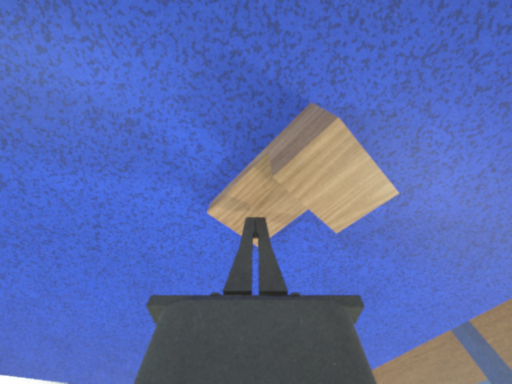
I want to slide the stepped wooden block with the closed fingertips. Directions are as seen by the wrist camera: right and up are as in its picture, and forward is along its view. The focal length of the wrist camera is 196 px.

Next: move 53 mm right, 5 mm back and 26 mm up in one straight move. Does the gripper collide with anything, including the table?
Yes.

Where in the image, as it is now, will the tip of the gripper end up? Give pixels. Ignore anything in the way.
(326, 185)
